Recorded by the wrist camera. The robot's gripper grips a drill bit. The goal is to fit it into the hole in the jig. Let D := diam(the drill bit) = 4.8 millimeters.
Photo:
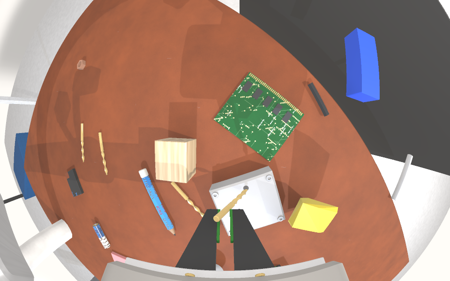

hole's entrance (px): (245, 188)
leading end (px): (245, 190)
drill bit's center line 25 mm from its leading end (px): (236, 199)
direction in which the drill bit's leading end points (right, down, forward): [0.42, -0.04, 0.90]
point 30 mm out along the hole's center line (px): (247, 200)
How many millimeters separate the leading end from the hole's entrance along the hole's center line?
Hard to tell at this size: about 0 to 11 mm. A closer look would help.
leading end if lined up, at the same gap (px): (246, 189)
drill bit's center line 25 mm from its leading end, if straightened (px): (247, 201)
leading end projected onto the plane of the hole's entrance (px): (245, 189)
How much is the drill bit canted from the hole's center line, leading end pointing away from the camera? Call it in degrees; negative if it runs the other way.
6
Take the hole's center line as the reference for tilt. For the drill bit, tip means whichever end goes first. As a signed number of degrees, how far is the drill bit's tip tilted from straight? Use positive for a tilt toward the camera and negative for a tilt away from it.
-6°
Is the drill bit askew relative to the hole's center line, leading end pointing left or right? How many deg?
20 degrees right
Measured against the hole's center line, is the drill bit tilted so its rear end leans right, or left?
left
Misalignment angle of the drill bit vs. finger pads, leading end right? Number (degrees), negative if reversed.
25
